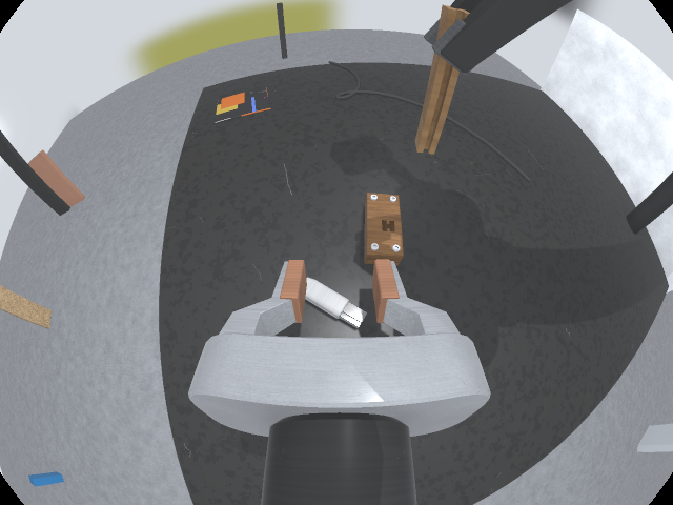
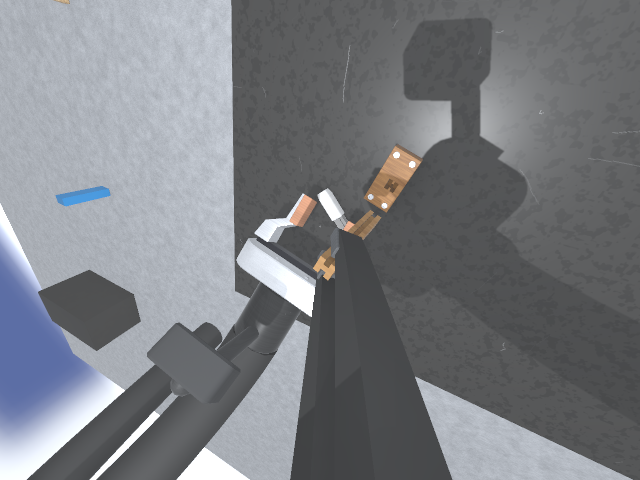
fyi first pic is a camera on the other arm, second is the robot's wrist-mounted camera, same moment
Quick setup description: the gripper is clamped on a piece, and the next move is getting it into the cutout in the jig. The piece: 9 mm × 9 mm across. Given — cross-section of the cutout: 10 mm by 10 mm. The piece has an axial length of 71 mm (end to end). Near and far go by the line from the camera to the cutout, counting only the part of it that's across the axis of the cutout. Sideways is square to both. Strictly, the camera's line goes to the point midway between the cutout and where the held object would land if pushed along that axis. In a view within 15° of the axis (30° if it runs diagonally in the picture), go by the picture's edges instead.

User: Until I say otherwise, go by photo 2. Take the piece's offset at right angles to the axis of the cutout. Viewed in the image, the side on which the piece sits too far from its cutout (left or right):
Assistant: Right
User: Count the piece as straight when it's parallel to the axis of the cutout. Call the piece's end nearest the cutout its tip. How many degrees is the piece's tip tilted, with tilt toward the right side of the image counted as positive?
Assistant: 4°
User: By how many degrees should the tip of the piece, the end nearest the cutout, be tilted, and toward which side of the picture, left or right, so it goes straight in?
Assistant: 4° to the left
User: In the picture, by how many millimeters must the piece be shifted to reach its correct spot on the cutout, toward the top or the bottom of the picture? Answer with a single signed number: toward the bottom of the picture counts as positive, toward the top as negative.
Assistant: -3.8 mm
